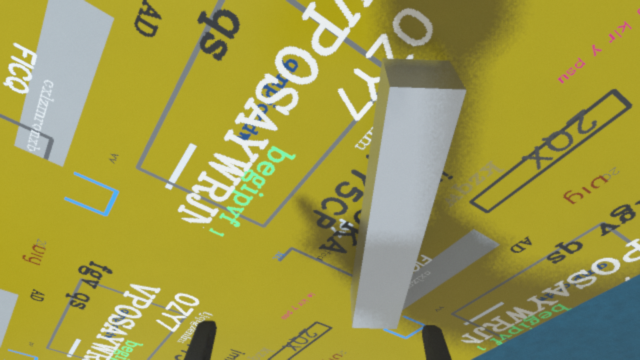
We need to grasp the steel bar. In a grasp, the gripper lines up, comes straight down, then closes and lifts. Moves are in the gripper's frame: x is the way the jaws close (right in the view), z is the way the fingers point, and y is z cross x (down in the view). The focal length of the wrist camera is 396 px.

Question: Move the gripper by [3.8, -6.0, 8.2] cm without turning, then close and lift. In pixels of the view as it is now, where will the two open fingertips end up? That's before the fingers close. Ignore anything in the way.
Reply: [336, 49] and [509, 52]

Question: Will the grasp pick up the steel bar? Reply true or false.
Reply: false

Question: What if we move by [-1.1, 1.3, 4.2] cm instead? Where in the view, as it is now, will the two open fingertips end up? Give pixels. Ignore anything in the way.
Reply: [216, 251] and [373, 254]

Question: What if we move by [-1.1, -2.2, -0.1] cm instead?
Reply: [166, 286] and [399, 291]
